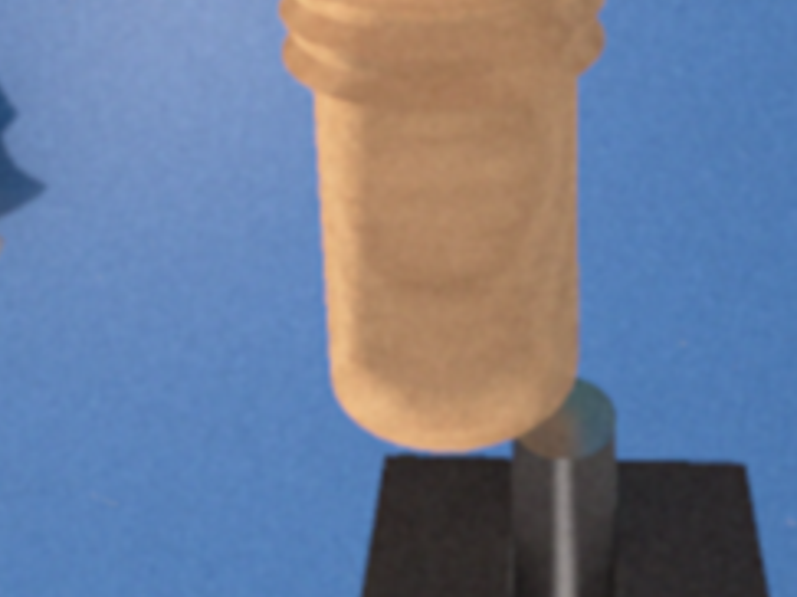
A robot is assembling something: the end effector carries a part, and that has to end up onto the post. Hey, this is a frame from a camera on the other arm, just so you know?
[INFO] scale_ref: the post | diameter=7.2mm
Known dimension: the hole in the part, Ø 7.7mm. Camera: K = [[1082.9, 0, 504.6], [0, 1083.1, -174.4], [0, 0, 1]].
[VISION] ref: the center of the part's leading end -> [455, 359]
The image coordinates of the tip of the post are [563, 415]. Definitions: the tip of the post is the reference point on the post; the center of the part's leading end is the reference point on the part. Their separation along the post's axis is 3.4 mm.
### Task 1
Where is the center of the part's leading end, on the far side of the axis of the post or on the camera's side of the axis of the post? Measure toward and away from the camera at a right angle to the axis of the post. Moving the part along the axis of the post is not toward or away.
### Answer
far side

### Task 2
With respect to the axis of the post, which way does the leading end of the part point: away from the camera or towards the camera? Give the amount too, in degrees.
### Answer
3° towards

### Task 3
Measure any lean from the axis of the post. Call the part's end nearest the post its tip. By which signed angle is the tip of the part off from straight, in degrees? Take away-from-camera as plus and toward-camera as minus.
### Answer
-3°

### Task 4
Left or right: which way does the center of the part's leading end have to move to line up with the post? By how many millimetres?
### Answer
7.2 mm right
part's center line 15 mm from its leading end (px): [448, 156]
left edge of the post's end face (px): [510, 417]
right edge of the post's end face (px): [616, 414]
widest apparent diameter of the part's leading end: 246 px
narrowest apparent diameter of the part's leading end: 171 px
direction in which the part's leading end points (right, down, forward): [0.02, 0.98, 0.21]
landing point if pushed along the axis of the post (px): [457, 401]
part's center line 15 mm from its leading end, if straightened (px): [448, 163]
